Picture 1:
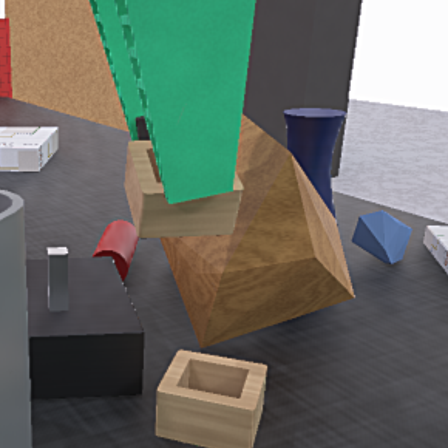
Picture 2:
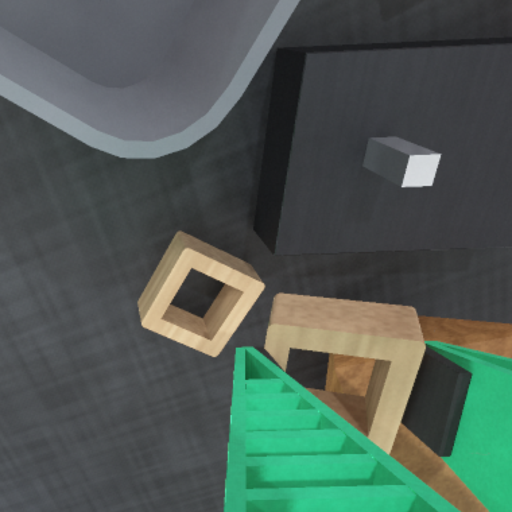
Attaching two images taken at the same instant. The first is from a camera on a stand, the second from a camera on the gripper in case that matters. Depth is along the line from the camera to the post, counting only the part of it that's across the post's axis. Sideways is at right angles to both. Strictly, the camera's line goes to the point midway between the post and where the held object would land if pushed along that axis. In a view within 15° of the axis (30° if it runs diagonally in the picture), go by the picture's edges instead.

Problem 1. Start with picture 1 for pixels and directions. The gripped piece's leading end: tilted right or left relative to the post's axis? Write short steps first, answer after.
Leading end at (176,208)
10 mm back along its center line: (180,181)
If it were straight, that would be at (177,176)
The difference has a component of 1.7 px right
At about 3.43 px/mm, that's 1.7 / 3.43 = 0.5 mm
Its back end leans asin(0.5 / 10) = 3° that way, so its leading end points left
Final answer: Left

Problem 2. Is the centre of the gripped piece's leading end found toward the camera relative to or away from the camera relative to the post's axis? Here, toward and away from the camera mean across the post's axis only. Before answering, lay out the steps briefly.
Picture 1: leading end at (176,208), post at (57,250)
Picture 2: leading end at (330,356), post at (421,170)
Let g be the gap along the axis, d the offset away from picture 1's camera, and s the offset to the right in picture 1
s ≈ 37.6 mm
In picture 1 it looks 12.2 mm out along the axis: 0.94 g + 0.33 d - 0.03 s = 12.2
In picture 2 it looks 6.5 mm out along the axis: 0.52 g + 0.83 d + 0.21 s = 6.5
Solving: g = 18.9 mm, d = -13.5 mm
Final answer: Toward

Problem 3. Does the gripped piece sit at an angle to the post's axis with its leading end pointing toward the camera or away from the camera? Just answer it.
Away

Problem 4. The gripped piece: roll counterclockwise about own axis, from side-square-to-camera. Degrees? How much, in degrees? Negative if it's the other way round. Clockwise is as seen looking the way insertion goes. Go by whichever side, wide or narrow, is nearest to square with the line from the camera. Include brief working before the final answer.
Across its leading end, its midline runs from (130,210) to (221,206)
Square to the camera, that would run from (130,202) to (223,214)
So it's rolled about 17° counterclockwise
Final answer: 17
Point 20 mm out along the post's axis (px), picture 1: (56,193)
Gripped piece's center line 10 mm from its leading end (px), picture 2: (329,378)
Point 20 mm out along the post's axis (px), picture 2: (473,195)
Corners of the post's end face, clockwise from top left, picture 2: (410,155), (441,154), (431,185), (401,187)
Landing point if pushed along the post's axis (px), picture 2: (303,318)
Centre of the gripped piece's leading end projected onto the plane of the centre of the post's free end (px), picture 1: (173,266)

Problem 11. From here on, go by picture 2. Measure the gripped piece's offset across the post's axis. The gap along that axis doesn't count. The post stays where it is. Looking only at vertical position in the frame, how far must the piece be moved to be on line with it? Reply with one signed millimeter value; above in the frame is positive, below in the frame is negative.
+39.6 mm

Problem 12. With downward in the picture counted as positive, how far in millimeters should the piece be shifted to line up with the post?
-39.6 mm

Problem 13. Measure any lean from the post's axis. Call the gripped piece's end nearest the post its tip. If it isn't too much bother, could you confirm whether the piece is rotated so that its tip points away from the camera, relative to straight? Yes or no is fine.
Yes
